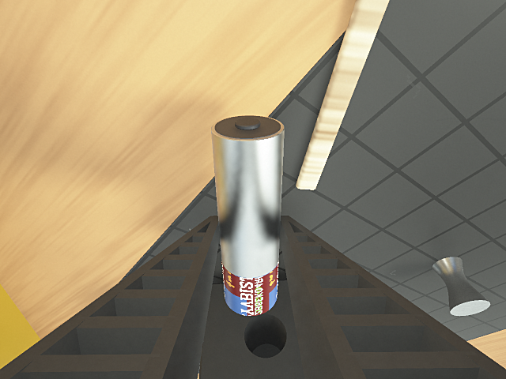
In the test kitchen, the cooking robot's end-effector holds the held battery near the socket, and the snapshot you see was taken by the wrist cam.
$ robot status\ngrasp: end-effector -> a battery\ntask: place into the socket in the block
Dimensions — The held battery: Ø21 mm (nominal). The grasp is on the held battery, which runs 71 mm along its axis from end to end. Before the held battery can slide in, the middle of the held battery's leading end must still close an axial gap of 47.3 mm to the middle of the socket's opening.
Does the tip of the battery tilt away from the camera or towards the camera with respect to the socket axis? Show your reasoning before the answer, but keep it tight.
Tip at [250, 294]
50 mm back along its center line: [248, 186]
If it were straight, that would be at [241, 213]
The difference has a component of 30.2 px away from the camera
At about 2.42 px/mm, that's 30.2 / 2.42 = 12.5 mm
Its tail end leans asin(12.5 / 50) = 14° that way, so its tip points towards the camera
Answer: Towards

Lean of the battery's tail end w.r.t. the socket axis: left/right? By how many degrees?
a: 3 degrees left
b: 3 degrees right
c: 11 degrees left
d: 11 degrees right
b

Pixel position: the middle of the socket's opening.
[265, 334]

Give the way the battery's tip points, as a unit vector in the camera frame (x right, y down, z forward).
[0.01, 0.86, 0.51]

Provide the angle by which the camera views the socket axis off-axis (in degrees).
20 degrees

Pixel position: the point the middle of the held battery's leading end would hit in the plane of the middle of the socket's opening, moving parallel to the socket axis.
[256, 337]

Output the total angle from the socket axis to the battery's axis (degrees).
15 degrees
